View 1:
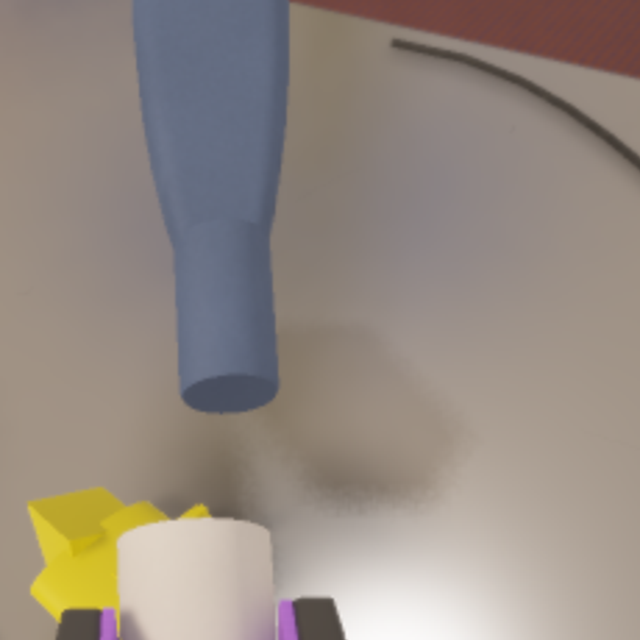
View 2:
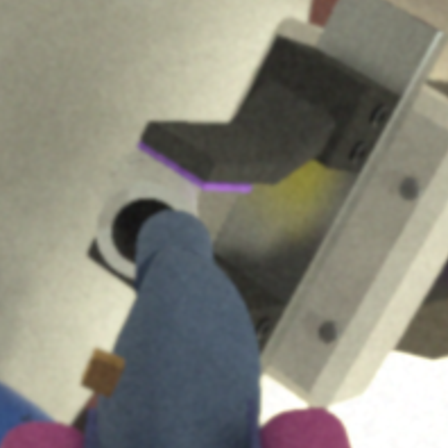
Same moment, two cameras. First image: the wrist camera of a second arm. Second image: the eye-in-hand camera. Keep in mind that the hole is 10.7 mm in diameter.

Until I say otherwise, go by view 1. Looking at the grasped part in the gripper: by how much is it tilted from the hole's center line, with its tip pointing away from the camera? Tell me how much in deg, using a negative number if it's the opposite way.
-0.1
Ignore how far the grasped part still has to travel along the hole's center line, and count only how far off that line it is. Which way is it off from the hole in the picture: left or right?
Right
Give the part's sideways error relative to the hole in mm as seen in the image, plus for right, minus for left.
+4.5 mm
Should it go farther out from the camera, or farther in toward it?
Farther out from the camera, 2.3 mm.
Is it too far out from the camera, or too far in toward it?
Too far in toward the camera, 2.3 mm.
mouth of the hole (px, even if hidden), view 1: (193, 540)
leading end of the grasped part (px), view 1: (229, 395)
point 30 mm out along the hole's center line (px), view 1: (180, 276)
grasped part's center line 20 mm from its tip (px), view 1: (220, 222)
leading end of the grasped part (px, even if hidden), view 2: (174, 243)
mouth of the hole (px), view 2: (147, 232)
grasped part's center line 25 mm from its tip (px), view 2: (174, 309)
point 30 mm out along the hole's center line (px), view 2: (142, 304)
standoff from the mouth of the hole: 14.6 mm
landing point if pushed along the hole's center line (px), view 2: (174, 213)
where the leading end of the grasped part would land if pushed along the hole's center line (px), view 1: (237, 531)
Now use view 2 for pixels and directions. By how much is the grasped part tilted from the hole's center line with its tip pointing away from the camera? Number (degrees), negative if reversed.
0.3
